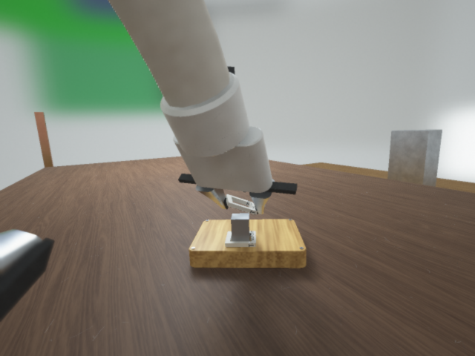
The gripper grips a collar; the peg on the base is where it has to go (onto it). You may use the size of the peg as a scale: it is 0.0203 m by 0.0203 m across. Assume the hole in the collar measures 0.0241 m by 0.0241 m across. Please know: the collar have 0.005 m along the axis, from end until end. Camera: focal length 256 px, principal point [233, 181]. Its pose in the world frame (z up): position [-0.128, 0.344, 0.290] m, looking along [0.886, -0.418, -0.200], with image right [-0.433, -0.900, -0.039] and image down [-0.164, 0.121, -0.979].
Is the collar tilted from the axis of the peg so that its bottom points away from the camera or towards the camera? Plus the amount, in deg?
Towards, 1°
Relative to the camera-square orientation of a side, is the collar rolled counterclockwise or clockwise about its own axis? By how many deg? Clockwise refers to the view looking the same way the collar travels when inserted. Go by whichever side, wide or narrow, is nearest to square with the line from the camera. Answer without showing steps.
Counterclockwise, 13°
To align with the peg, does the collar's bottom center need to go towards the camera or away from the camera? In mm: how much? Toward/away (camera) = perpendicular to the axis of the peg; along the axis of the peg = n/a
Unclear from this view: somewhere between 14.0 mm towards and 0.0 mm. A closer look or another angle would help.
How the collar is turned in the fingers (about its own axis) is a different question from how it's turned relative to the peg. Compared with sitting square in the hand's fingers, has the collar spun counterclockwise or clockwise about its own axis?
Counterclockwise
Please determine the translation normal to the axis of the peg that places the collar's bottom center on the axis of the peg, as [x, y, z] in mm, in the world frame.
[-6.0, 3.3, 0.0]
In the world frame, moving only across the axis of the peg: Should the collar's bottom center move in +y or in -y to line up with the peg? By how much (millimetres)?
+y, 3.3 mm
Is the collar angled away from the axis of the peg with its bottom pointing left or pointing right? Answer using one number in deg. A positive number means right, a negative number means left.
-22
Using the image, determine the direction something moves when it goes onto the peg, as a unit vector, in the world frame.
[0.00, 0.00, -1.00]
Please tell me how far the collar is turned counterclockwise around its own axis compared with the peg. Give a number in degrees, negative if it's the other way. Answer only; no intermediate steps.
10
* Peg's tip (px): [240, 216]
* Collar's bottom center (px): [240, 206]
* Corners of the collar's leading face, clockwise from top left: [225, 197], [251, 205], [256, 215], [227, 206]
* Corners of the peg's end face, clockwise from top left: [232, 213], [249, 213], [248, 219], [230, 219]
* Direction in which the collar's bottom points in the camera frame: [-0.34, 0.93, 0.18]
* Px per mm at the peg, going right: 0.9
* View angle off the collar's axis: 75°
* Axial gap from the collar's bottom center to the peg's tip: 10.2 mm
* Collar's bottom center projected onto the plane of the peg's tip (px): [240, 214]
